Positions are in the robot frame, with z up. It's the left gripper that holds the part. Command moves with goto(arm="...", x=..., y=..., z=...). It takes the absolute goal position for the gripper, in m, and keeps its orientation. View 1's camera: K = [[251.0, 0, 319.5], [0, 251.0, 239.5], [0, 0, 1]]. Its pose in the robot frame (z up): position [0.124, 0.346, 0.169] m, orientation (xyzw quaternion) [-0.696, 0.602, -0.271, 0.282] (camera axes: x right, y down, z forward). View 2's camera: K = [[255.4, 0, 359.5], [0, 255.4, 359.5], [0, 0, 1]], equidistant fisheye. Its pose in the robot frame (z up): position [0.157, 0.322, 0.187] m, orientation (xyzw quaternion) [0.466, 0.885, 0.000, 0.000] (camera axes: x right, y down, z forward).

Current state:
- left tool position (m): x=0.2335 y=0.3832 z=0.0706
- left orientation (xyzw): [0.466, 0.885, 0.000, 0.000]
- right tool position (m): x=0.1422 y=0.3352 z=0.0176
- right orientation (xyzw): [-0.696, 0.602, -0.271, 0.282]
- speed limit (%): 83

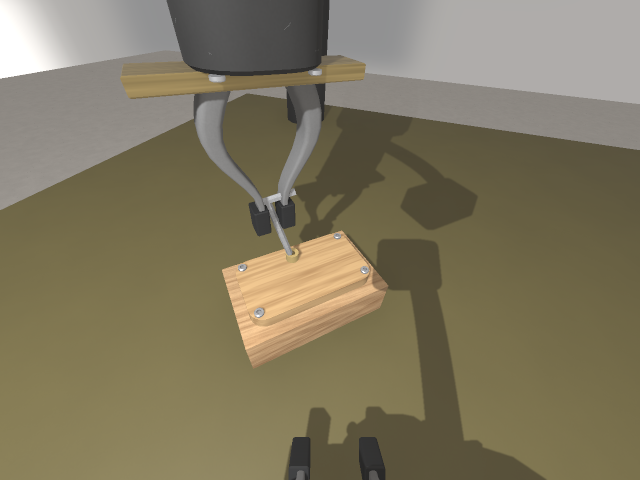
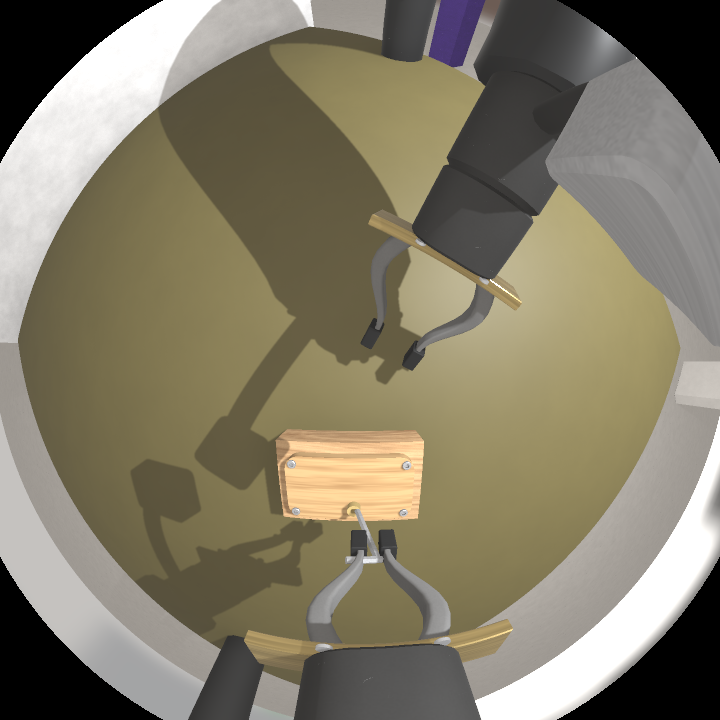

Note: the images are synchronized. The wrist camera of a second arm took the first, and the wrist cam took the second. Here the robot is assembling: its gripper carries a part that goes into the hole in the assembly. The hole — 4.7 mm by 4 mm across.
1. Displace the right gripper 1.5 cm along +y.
goto(arm="right", x=0.1422, y=0.3502, z=0.0176)
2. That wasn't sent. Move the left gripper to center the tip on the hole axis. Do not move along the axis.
goto(arm="left", x=0.2365, y=0.3823, z=0.0706)
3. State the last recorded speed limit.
83%
